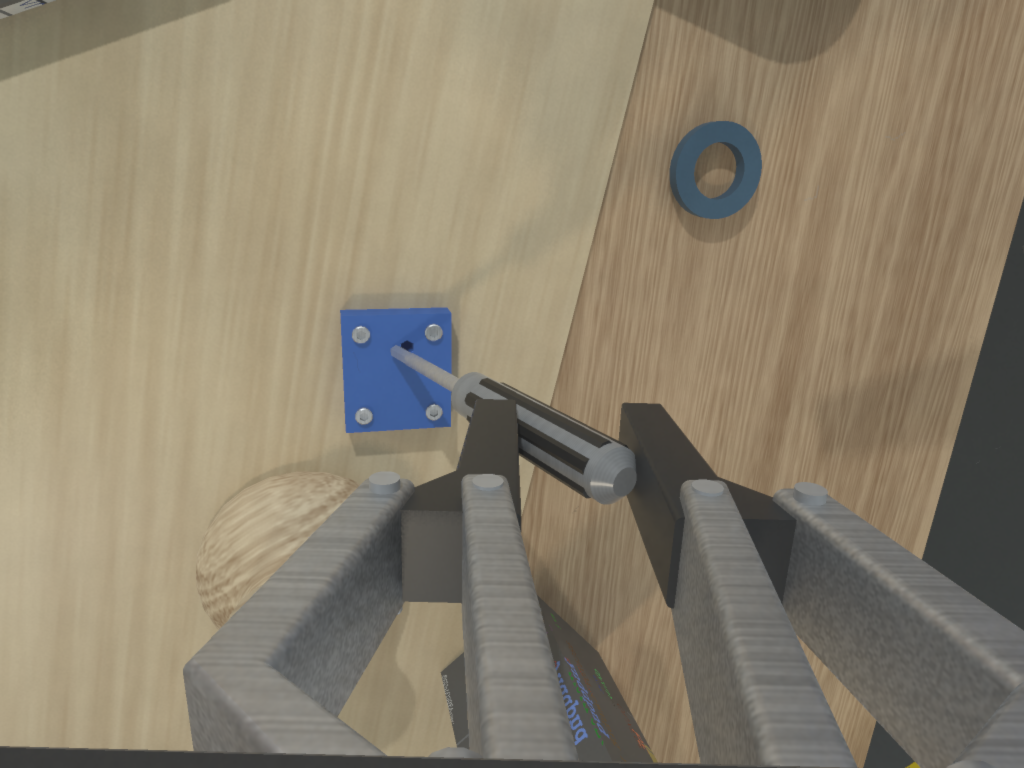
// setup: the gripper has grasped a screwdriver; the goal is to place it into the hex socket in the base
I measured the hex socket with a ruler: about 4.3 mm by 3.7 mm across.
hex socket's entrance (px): (407, 347)
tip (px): (395, 351)
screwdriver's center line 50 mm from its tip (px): (483, 401)
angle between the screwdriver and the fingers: 33 degrees
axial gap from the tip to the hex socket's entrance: 0.6 mm
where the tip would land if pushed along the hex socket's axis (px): (395, 350)

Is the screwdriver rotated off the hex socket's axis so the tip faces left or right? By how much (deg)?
left, 18 degrees

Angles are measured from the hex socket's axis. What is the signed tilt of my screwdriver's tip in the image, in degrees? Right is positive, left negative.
-18°

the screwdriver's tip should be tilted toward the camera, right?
no

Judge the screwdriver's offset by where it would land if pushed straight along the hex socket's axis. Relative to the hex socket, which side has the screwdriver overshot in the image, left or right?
Left

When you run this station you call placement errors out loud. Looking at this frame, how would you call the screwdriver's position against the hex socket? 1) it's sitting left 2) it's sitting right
1
